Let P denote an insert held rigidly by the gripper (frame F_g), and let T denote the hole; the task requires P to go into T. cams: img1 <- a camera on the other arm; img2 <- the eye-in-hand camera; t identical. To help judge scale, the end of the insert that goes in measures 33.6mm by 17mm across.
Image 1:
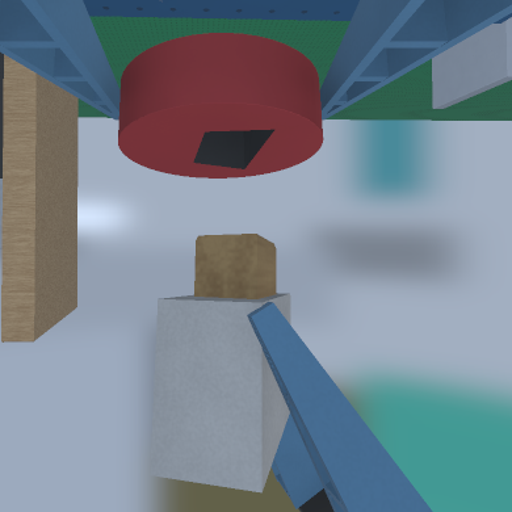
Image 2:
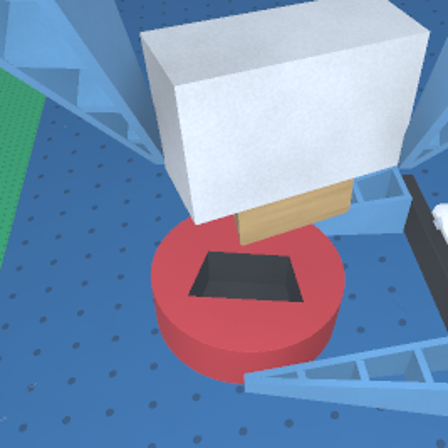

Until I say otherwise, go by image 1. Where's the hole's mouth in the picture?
(228, 150)
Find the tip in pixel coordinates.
(238, 239)
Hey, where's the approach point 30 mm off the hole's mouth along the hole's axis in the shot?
(230, 242)
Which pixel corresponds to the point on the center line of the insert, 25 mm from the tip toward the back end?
(237, 330)
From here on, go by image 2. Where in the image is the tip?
(283, 210)
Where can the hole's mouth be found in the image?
(247, 275)
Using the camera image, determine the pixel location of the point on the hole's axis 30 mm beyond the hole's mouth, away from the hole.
(251, 208)
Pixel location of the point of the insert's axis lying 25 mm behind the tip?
(285, 136)
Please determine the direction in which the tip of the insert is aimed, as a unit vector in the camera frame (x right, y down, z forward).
[-0.03, 0.65, 0.76]
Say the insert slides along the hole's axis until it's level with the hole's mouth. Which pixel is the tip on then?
(275, 278)
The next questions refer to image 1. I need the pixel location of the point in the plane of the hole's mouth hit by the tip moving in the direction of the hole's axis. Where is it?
(236, 139)
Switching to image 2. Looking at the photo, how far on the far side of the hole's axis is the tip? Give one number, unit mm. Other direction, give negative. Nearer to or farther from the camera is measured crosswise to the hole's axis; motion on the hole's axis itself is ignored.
-0.1
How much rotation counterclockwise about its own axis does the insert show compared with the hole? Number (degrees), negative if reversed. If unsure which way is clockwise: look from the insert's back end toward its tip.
+26
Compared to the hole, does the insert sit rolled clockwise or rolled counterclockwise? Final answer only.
Counterclockwise
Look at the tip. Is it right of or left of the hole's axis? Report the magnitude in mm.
9.3 mm right
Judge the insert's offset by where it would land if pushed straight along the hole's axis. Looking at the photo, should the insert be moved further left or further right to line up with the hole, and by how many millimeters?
Further left, 9.3 mm
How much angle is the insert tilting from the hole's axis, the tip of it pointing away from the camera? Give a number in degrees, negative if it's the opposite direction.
-1
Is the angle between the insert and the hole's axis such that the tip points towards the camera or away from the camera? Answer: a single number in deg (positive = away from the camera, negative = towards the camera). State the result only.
-1
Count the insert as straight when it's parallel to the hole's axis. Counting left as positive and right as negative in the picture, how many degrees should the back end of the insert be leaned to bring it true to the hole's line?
-4°
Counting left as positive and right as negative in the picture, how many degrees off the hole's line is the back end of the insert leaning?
4°
